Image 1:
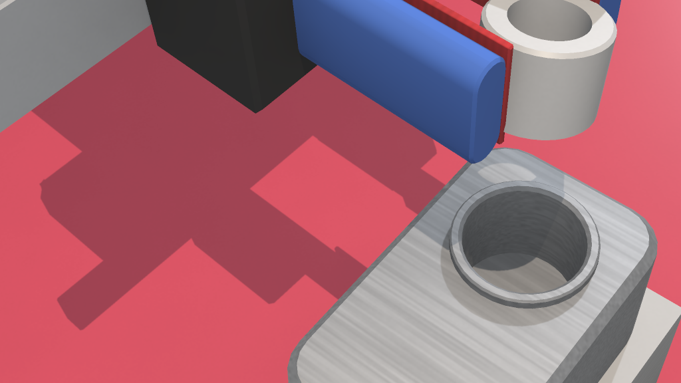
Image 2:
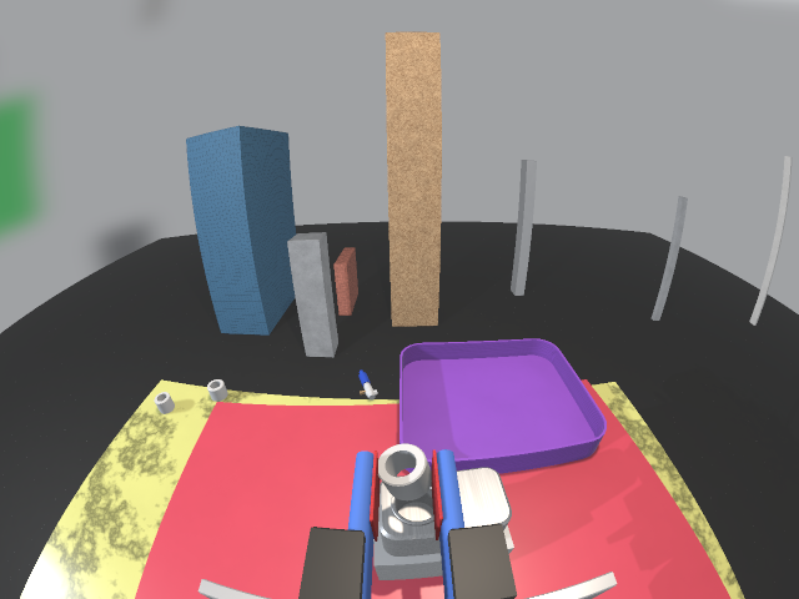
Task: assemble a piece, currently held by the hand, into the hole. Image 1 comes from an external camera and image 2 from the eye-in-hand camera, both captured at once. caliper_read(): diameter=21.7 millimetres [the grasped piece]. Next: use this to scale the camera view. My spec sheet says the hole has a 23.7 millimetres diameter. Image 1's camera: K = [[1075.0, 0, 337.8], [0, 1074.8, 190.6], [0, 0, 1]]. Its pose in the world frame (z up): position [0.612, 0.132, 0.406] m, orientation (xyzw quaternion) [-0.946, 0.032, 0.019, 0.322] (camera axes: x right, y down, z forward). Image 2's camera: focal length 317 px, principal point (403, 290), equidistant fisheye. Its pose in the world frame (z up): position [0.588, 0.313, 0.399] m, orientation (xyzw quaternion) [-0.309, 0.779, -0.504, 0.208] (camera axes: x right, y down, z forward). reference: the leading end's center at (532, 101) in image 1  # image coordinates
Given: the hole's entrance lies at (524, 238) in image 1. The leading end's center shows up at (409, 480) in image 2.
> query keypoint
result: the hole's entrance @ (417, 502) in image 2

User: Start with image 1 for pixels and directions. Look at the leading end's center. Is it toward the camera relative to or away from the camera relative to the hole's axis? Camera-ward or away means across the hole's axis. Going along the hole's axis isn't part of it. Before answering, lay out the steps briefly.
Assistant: Image 1: leading end at (532, 101), hole at (524, 238)
Image 2: leading end at (409, 480), hole at (417, 502)
Let g be the gap along the axis, d the offset away from image 1's camera, and s the offset to the right in image 1
s ≈ -1.7 mm
In image 1 it looks 23.2 mm out along the axis: 0.58 g + 0.82 d + 0.01 s = 23.2
In image 2 it looks 10.5 mm out along the axis: 0.47 g - 0.51 d + 0.72 s = 10.5
Solving: g = 31.5 mm, d = 6.0 mm
Final answer: away

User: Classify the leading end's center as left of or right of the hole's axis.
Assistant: left

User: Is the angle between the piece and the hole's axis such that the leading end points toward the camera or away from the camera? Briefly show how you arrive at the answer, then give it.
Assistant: If it were straight, the piece would be seen about 42° from end-on
It's seen about 56° from end-on
Its upper end leans 56 - 42 = 14° away from the camera, so its leading end points toward the camera
Final answer: toward

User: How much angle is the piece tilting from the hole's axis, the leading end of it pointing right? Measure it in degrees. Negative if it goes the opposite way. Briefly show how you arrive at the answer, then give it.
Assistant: Leading end at (532, 101)
10 mm back along its center line: (542, 51)
If it were straight, that would be at (538, 60)
The difference has a component of 3.4 px right
At about 6.21 px/mm, that's 3.4 / 6.21 = 0.5 mm
Its upper end leans asin(0.5 / 10) = 3° that way, so its leading end points left
Final answer: -3
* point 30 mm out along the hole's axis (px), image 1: (538, 135)
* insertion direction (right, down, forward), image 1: [0.06, 0.61, 0.79]
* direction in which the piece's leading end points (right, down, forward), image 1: [-0.05, 0.76, 0.64]
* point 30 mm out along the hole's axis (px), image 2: (418, 473)
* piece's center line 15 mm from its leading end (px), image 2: (401, 464)
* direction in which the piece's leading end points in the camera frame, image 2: [0.24, 0.86, 0.46]
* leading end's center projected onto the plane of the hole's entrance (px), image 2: (409, 509)
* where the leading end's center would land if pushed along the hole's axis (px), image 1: (518, 211)
